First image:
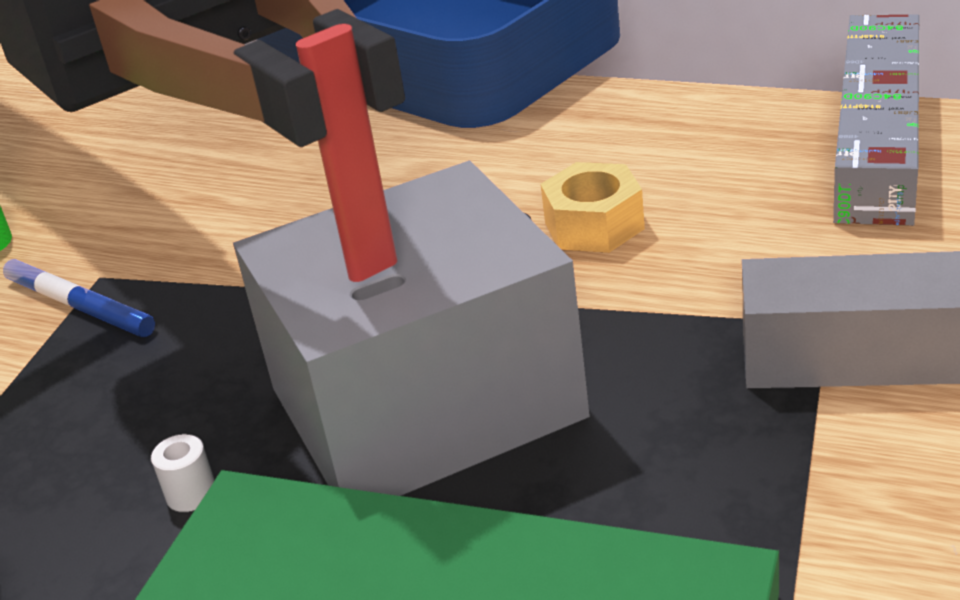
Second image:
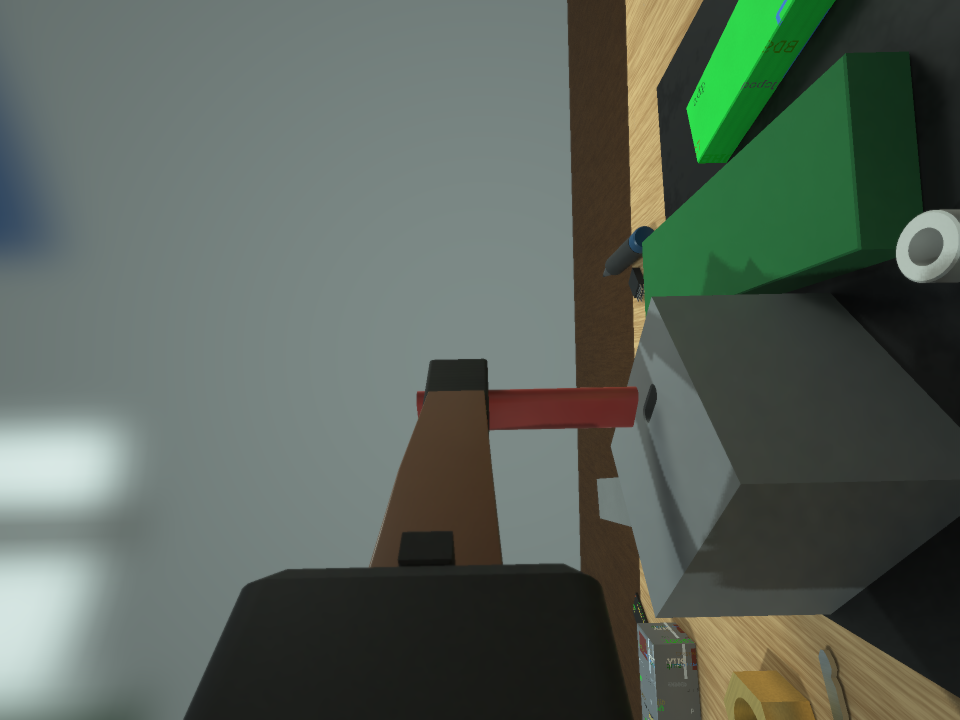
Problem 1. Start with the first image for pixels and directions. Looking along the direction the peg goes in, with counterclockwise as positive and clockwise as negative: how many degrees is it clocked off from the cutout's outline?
11°
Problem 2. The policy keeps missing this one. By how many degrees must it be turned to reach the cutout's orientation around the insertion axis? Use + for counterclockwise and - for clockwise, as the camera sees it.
-11°
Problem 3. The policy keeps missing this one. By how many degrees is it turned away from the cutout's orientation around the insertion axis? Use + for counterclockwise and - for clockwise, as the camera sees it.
11°
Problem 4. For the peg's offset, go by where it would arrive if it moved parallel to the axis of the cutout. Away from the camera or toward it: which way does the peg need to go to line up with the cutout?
toward
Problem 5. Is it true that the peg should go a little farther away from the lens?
No
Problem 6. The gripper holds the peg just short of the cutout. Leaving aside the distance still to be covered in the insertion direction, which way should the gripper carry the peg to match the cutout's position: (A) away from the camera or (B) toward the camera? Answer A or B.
B
